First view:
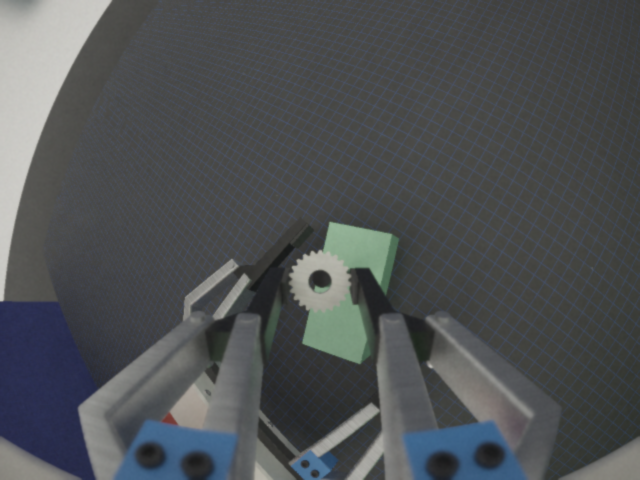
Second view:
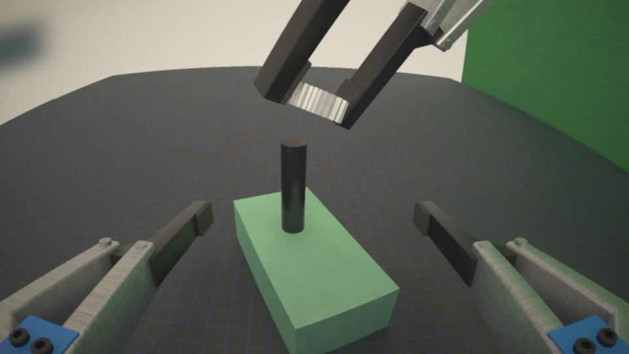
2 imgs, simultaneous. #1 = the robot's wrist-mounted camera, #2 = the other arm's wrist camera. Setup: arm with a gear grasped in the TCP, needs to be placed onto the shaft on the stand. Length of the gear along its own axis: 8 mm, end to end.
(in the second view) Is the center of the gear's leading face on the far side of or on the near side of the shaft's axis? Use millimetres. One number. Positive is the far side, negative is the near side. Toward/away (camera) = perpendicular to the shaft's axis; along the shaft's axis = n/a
2

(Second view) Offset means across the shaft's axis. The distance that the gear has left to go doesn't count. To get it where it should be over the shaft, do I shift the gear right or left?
left

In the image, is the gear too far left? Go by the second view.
No

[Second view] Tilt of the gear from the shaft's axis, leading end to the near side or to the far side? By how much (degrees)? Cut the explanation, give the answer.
15° to the near side

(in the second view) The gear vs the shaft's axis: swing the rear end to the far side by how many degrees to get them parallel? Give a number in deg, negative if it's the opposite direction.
-15

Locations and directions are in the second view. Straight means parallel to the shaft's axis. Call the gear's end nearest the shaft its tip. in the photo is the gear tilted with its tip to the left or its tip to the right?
left

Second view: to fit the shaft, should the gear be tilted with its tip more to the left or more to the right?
right
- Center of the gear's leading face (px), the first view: [320, 281]
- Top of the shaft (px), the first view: [321, 277]
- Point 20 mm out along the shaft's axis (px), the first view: [302, 278]
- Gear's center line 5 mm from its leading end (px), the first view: [320, 281]
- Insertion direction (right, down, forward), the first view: [0.41, 0.10, 0.91]
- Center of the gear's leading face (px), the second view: [306, 110]
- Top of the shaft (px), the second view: [293, 141]
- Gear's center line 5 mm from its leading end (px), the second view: [311, 97]
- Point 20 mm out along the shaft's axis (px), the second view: [295, 88]
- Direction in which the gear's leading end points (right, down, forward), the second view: [-0.36, 0.91, 0.19]
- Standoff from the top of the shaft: 12 mm
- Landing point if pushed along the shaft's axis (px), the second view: [305, 140]
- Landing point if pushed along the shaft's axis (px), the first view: [330, 280]

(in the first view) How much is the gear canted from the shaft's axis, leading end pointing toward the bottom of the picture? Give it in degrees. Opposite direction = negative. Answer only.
-2

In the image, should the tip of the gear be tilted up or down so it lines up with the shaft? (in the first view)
down

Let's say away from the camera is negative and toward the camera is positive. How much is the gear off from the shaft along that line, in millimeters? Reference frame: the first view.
+4 mm

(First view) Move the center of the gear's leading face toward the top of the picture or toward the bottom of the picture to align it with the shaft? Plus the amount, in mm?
1 mm up

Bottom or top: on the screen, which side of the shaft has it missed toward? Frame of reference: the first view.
bottom
